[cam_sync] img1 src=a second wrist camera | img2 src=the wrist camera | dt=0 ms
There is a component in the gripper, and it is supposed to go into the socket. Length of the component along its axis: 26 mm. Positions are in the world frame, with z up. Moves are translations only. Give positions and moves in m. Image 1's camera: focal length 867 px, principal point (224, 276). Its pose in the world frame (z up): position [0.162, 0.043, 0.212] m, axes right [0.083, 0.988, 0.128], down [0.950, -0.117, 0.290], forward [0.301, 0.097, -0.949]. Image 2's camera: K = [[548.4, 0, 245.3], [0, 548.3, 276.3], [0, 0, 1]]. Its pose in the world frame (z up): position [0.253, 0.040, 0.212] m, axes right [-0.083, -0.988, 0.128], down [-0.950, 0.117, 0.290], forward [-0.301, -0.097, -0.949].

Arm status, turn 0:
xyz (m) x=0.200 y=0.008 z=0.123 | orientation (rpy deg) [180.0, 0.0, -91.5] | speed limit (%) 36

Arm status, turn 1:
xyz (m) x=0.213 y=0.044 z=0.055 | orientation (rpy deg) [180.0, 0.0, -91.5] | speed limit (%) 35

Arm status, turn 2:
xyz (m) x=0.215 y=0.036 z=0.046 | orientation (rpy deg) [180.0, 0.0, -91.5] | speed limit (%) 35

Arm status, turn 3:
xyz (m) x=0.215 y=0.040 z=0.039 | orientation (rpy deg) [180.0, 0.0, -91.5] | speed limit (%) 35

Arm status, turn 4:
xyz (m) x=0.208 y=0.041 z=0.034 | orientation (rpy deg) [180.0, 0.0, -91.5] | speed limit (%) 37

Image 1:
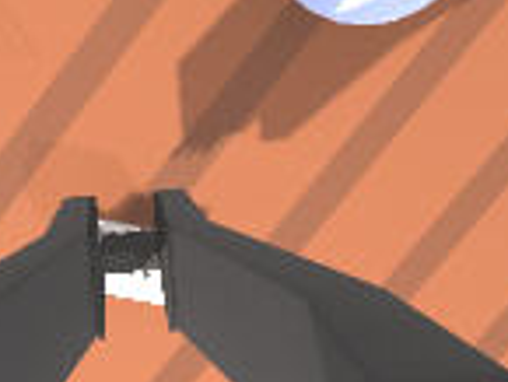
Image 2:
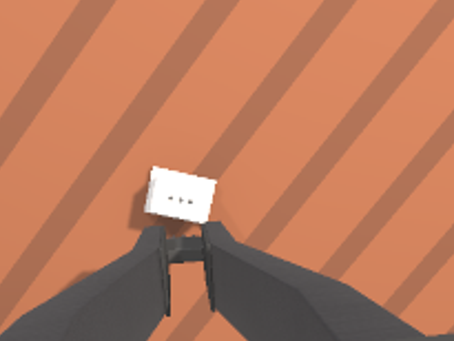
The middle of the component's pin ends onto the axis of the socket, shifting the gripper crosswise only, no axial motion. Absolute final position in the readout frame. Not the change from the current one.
x=0.220 y=0.041 z=0.034
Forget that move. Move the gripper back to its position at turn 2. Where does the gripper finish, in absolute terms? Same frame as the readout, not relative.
x=0.215 y=0.036 z=0.046
